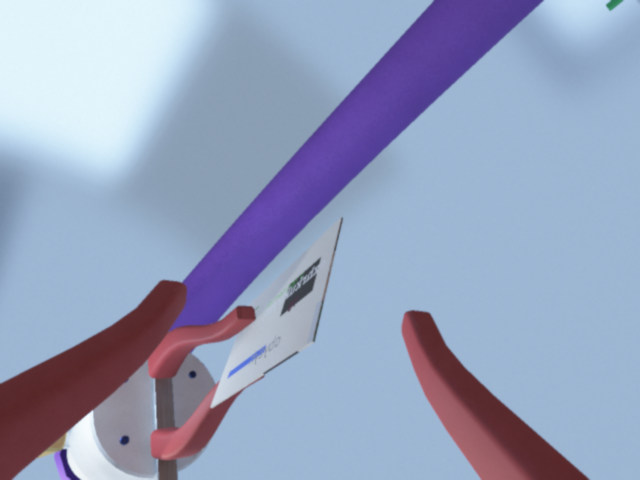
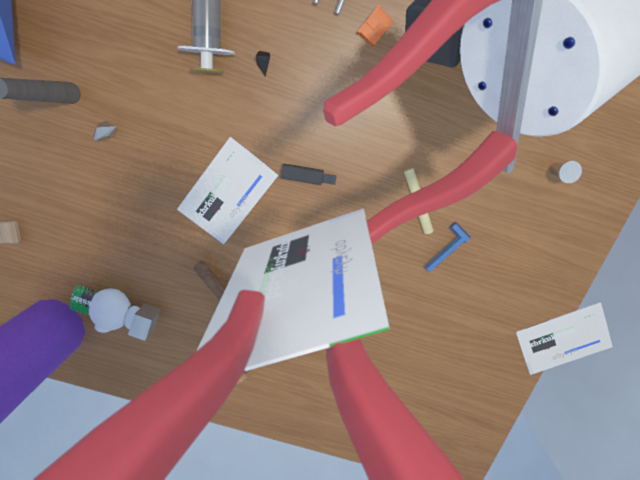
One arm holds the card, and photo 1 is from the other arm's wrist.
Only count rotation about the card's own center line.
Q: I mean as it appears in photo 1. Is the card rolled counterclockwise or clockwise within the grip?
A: clockwise
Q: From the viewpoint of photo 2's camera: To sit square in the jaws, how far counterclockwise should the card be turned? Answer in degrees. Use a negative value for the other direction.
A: -28
